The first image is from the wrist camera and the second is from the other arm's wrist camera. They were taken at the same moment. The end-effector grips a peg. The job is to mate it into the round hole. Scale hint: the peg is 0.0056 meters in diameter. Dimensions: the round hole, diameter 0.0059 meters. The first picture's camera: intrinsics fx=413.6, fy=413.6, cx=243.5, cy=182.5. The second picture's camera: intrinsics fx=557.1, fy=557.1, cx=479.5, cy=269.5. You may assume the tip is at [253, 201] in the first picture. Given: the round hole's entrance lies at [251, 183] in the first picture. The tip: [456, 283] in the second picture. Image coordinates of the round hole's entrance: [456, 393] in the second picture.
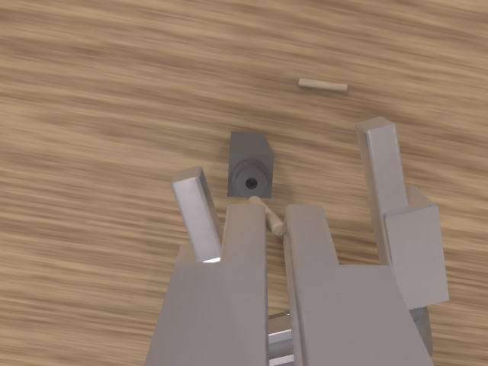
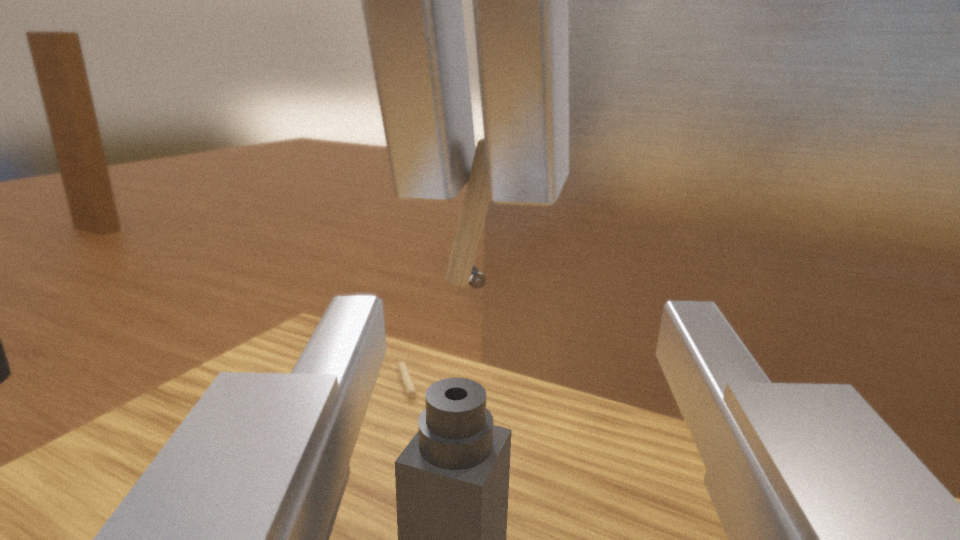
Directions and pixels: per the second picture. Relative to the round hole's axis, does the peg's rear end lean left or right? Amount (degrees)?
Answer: Right, 12.0°
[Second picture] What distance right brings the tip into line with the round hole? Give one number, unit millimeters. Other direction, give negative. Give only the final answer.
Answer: 0
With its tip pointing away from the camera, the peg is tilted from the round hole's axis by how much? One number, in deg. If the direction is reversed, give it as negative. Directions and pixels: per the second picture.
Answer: 4.4
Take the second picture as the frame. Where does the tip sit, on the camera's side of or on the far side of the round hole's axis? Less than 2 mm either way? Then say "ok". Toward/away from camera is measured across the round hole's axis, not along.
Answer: ok
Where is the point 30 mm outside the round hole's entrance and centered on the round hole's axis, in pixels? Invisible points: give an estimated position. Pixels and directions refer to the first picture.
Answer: [254, 201]
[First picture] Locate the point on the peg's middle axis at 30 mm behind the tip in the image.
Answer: [275, 225]
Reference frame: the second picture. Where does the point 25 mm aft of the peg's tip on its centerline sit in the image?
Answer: [480, 183]
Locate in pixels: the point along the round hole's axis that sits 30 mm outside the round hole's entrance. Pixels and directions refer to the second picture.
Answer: [456, 286]
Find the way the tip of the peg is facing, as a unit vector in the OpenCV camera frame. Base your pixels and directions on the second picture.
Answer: [-0.23, 0.88, 0.41]
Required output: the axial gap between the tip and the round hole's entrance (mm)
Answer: 31 mm
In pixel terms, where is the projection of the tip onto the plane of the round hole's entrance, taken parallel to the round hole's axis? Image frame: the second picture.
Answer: [455, 393]
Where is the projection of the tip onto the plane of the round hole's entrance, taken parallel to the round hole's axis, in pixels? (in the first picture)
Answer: [251, 183]
